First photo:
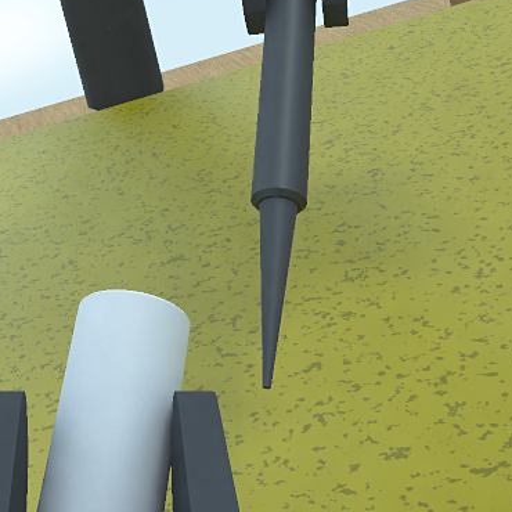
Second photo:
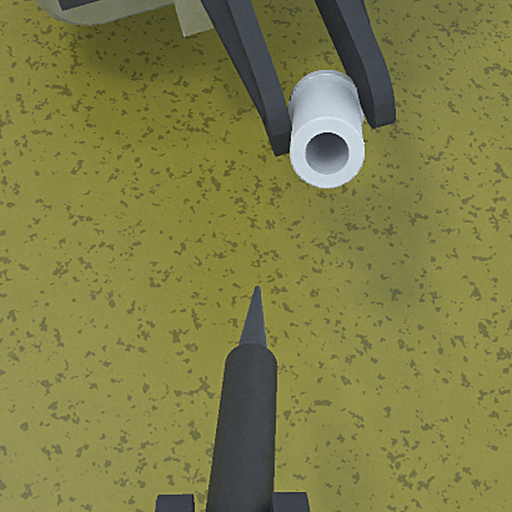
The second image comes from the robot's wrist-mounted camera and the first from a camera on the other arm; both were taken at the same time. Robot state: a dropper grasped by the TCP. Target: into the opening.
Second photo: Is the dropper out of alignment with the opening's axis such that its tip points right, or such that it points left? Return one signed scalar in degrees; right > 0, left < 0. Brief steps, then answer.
Tip at (257,288)
50 mm back along its center line: (247,414)
If it were straight, that would be at (239,414)
The difference has a component of 8.0 px right
At about 5.91 px/mm, that's 8.0 / 5.91 = 1.4 mm
Its back end leans asin(1.4 / 50) = 2° that way, so its tip points left
=> -2
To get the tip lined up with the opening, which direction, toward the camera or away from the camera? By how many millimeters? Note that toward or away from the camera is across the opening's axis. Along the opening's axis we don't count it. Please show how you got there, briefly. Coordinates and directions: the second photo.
The second photo: tip at (257,288), opening at (327,153)
The first photo: tip at (266,387), opening at (134,313)
Let g be the gap along the axis, d the offset away from the second photo's camera, and s the offset to the right in the second photo
s ≈ -12.4 mm
In the second photo it looks 28.8 mm out along the axis: 0.29 g + 0.95 d + 0.1 s = 28.8
In the first photo it looks -7.5 mm out along the axis: 0.92 g - 0.37 d - 0.13 s = -7.5
Solving: g = 2.5 mm, d = 30.9 mm
=> toward, 30.9 mm
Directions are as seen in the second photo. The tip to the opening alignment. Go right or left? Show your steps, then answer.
Tip at (257,288), opening at (327,153)
Gap along the axis ≈ 2.3 mm
Pushed straight in, it lands at (258,284)
Its miss has a component of 58.3 px left
Scale that way ≈ 4.69 px/mm
Offset = 58.3 / 4.69 = 12.4 mm
=> right
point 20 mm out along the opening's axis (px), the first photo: (156,189)
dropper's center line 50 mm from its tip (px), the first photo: (283,126)
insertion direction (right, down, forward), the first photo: [-0.18, 0.82, -0.55]
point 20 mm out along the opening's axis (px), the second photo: (327,184)
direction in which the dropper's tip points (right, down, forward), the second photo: [0.05, -0.39, 0.92]
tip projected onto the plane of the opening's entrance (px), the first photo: (265,401)
